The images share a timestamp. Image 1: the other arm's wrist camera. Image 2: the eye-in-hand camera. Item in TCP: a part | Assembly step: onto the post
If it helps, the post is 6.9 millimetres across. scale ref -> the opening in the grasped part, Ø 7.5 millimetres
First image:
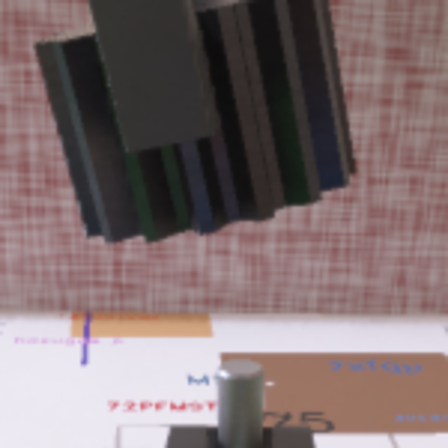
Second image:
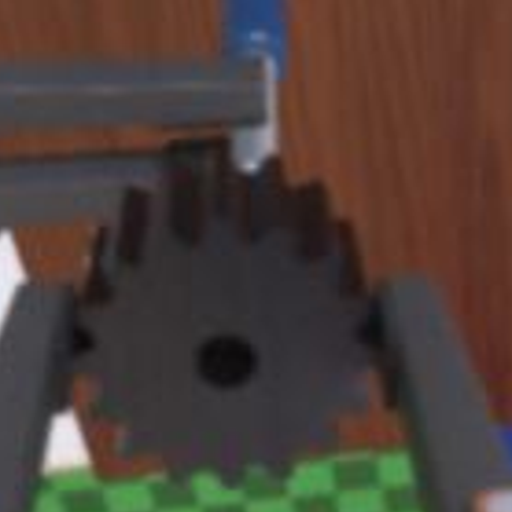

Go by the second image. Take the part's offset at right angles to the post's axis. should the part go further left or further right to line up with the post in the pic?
further right
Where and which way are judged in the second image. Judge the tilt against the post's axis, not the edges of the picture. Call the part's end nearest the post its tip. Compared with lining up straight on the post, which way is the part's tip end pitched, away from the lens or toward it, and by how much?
Away from the lens, 12°
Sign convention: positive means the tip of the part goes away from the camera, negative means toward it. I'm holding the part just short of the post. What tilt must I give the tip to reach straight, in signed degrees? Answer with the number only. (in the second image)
-12
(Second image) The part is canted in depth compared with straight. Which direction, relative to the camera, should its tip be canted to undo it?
Toward the camera
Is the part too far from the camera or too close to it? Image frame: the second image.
Too close to the camera, by 2 mm.
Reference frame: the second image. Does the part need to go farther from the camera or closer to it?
Farther from the camera, by 2 mm.
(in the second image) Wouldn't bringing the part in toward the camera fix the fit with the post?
No
